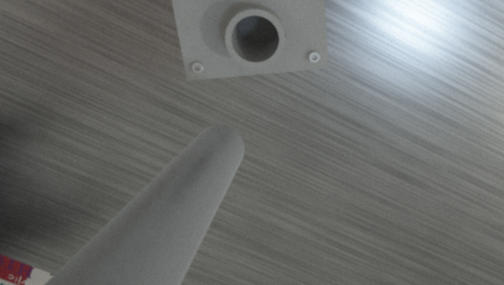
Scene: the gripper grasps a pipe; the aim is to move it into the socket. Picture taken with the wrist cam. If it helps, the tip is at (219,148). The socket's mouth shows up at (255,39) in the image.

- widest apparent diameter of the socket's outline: 48 px
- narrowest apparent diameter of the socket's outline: 46 px
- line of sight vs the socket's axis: 15°
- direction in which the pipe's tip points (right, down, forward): [0.07, -0.15, 0.99]
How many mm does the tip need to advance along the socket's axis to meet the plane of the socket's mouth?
Unclear from nearly end-on: probably 17 to 34 mm. A look from the side would help.
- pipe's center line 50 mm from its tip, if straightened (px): (187,250)
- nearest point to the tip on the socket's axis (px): (249,57)
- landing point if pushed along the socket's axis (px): (229,119)
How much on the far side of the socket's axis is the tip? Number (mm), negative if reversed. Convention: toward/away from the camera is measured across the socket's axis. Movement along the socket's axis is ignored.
35
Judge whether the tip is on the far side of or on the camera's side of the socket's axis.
far side
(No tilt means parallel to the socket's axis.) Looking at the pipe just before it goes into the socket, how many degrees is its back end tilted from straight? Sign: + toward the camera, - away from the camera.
+11°
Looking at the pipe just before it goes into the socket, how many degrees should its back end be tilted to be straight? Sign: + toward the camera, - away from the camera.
-11°
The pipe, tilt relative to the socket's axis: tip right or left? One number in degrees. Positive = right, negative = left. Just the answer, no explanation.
6
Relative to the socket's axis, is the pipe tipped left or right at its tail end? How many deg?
left, 6°
